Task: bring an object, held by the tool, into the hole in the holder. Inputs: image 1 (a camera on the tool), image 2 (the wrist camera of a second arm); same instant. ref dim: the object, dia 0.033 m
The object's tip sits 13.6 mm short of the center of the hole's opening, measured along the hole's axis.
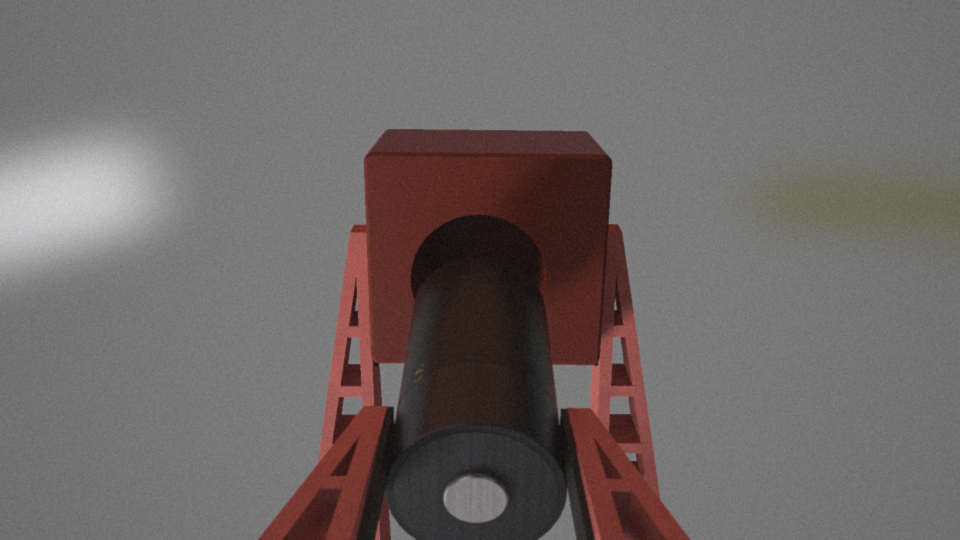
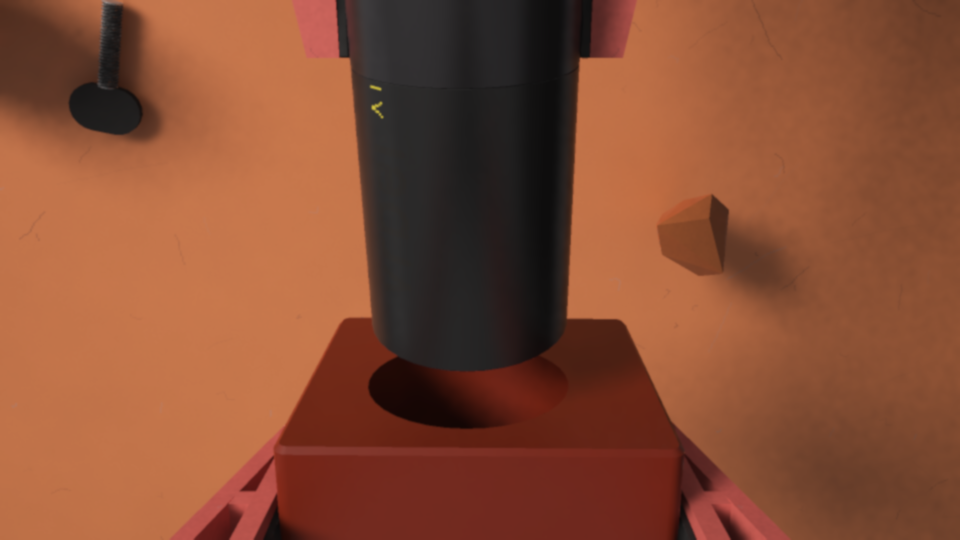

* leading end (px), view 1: (479, 314)
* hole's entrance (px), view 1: (478, 280)
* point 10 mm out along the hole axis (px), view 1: (478, 293)
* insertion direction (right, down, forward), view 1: [0.00, -0.32, 0.95]
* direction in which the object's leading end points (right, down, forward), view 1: [0.01, -0.49, 0.87]
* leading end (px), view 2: (469, 317)
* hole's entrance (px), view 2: (468, 380)
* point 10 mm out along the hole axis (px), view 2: (468, 329)
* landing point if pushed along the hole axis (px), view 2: (470, 390)
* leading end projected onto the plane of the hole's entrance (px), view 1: (479, 295)

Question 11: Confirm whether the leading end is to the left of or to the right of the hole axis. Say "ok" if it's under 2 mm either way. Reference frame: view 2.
ok

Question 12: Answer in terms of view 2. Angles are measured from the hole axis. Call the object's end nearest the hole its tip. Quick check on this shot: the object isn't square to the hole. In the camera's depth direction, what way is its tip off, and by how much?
Away from the camera, 11°

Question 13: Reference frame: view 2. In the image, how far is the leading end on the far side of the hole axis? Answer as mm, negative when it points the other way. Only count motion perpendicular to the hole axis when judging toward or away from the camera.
-4.1

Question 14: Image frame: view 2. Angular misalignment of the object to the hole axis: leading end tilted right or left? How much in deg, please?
1° right

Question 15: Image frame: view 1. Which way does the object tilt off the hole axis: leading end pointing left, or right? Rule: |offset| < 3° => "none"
none

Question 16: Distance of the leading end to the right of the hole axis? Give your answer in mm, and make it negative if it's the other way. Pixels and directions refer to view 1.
0.4
